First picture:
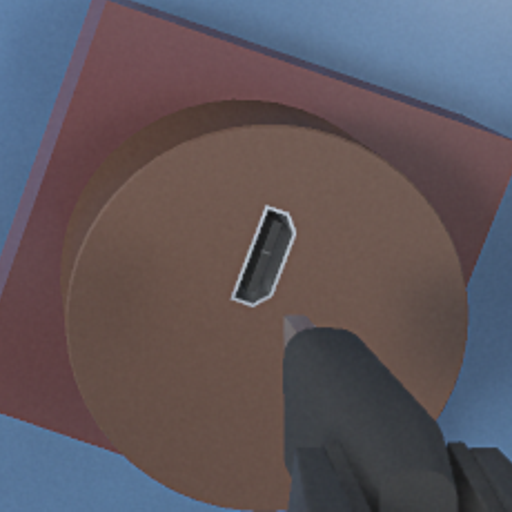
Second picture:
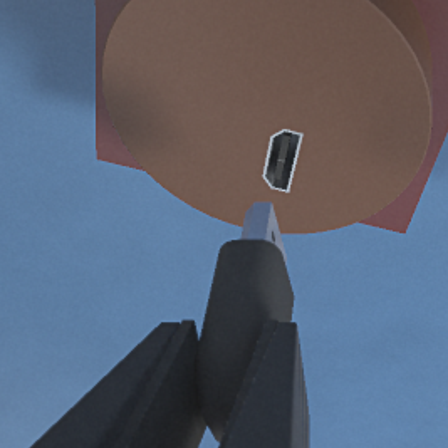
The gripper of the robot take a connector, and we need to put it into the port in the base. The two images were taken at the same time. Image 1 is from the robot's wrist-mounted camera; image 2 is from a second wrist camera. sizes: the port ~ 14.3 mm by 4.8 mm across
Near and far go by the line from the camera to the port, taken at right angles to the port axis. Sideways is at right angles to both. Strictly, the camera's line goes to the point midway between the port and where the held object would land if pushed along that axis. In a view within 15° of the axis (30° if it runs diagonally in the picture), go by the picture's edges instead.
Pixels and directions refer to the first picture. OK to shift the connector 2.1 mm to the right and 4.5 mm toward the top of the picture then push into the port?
Not yet. Tilt the connector's back end 6° toward the bottom of the picture, pivoting on its leading end. Roll it 19° clockwise, as seen from its back end. Then make that move, and slide it straight in.
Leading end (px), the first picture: (302,372)
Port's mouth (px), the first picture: (266,258)
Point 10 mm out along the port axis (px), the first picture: (285,286)
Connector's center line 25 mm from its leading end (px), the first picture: (375,480)
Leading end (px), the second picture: (266,230)
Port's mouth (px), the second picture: (281,160)
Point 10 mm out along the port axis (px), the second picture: (272,193)
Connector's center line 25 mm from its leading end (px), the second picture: (243,361)
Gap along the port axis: 25.0 mm
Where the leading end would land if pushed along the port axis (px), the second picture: (288,141)
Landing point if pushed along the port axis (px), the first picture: (251,287)
